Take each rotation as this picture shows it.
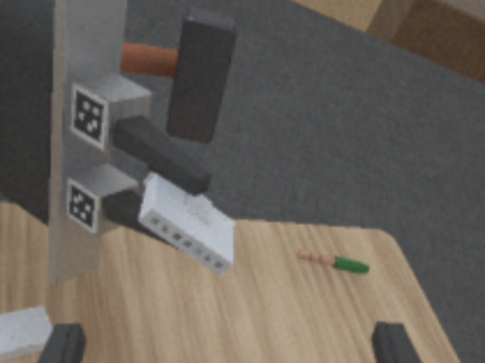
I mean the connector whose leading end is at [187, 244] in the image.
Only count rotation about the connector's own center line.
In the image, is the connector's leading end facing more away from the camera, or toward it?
toward
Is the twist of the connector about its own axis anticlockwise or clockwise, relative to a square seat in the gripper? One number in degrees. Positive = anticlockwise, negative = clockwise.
-26
